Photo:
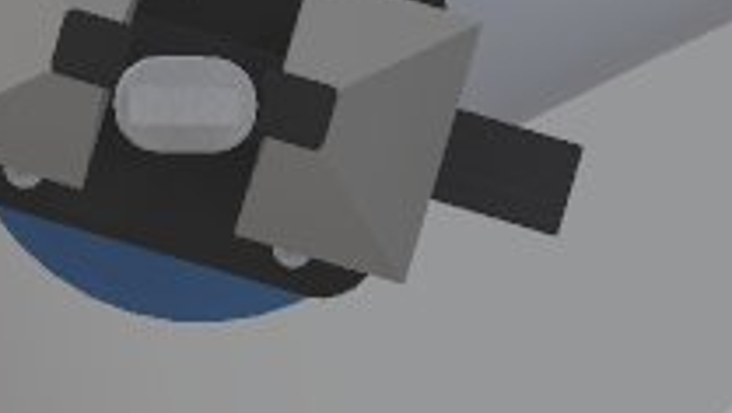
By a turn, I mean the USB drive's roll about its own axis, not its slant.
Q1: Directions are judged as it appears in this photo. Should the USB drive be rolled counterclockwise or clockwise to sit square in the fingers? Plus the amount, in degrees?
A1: clockwise, 16.1°
